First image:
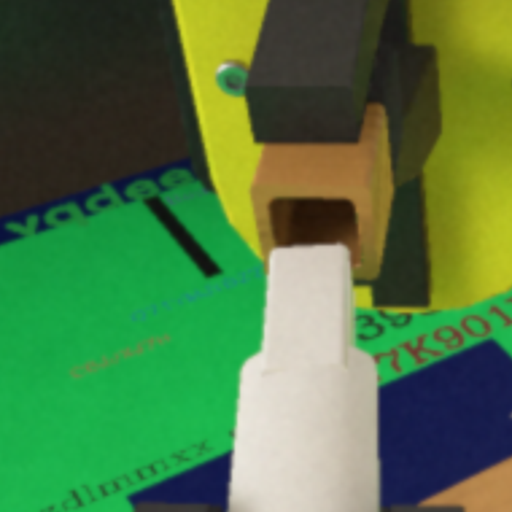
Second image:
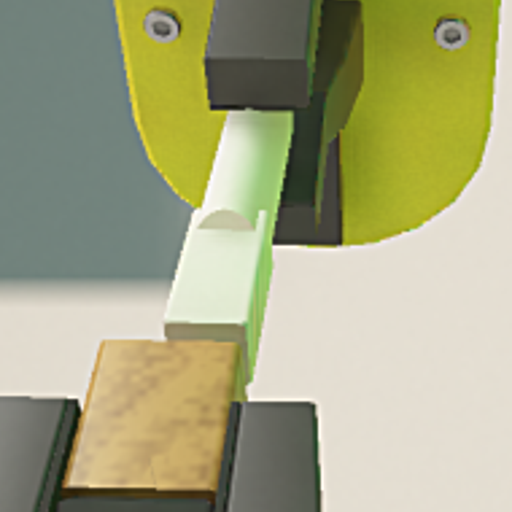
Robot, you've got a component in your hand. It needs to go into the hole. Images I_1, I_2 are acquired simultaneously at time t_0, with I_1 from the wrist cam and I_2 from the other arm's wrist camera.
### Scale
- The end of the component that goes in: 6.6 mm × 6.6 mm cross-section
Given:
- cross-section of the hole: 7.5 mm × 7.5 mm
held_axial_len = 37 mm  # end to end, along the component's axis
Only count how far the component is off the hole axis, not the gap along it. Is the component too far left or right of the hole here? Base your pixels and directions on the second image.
right
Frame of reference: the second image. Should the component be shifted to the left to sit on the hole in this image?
Yes
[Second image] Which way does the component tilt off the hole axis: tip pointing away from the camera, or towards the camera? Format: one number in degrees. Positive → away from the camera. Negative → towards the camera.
-6
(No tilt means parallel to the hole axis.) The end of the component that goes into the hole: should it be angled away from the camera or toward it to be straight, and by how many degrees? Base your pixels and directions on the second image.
Away from the camera, 6°
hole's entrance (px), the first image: (316, 233)
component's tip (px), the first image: (313, 274)
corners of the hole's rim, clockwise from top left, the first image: (267, 198), (354, 199), (362, 267), (279, 266)
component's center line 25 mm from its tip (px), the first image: (304, 491)
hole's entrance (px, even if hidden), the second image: (177, 387)
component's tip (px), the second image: (207, 354)
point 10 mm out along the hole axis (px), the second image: (196, 294)
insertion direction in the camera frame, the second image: [0.00, 0.70, -0.71]
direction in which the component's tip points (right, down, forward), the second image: [-0.01, 0.61, -0.79]
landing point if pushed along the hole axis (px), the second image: (201, 388)
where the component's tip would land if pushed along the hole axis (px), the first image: (319, 249)
